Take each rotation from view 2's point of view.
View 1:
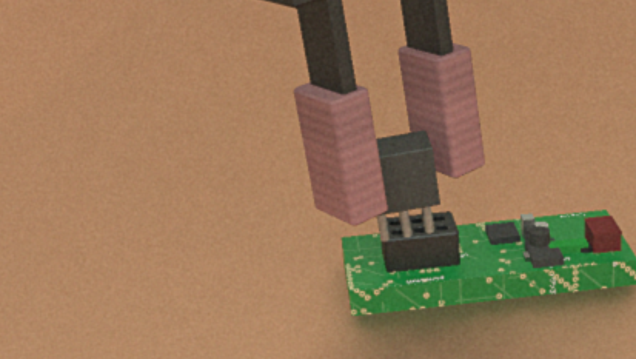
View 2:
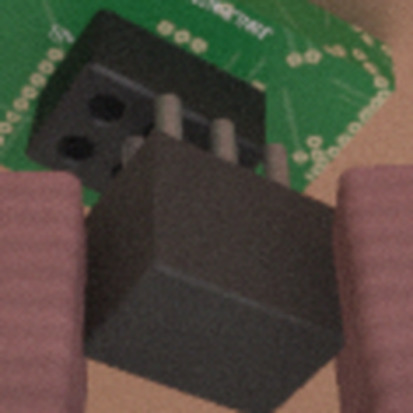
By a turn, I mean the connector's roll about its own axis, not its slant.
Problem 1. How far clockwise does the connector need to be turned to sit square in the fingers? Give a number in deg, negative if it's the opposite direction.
-32
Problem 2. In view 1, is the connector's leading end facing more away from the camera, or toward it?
Away
